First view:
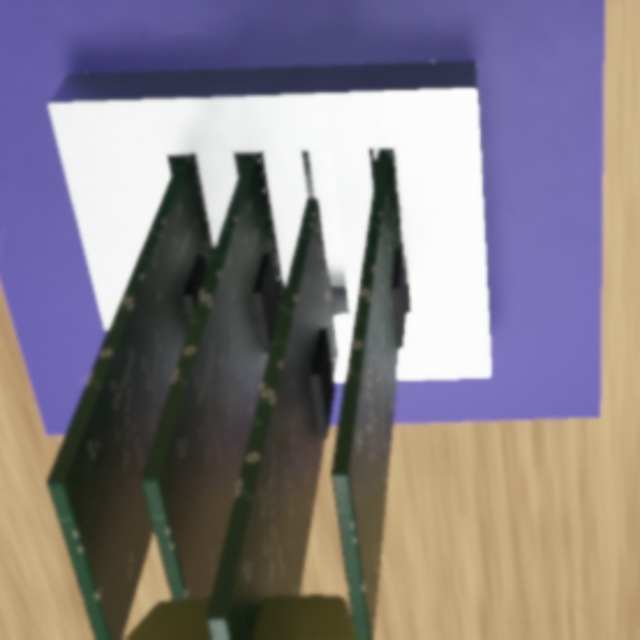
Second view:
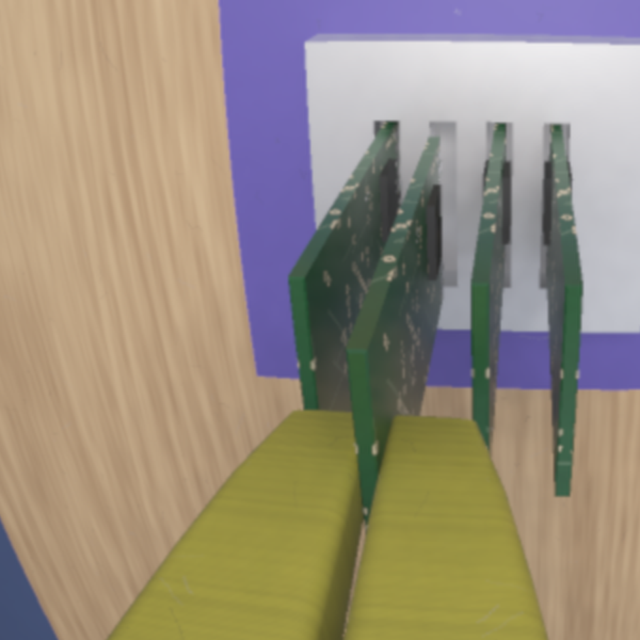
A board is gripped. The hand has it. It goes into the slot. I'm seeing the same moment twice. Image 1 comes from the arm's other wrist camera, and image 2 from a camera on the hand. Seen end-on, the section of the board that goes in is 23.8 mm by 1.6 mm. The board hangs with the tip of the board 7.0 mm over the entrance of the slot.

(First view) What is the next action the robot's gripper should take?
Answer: Shift the board 0.8 mm toward the camera. Then push it straight in.
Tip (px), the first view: (323, 277)
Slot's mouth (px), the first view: (326, 236)
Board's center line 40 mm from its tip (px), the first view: (268, 557)
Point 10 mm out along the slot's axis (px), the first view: (316, 287)
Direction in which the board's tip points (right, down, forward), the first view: [-0.01, -0.49, 0.87]
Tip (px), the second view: (436, 219)
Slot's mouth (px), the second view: (444, 207)
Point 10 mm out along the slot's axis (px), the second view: (436, 233)
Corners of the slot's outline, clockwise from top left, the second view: (429, 120), (456, 121), (457, 287), (433, 286)
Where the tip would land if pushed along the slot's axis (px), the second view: (441, 201)
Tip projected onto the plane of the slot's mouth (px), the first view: (330, 241)
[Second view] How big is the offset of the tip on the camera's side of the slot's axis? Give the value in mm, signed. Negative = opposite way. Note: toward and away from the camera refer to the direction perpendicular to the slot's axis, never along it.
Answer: 0.8
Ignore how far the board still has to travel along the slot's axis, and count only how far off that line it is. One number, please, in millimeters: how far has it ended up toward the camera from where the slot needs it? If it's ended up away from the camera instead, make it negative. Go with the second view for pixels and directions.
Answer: +0.8 mm
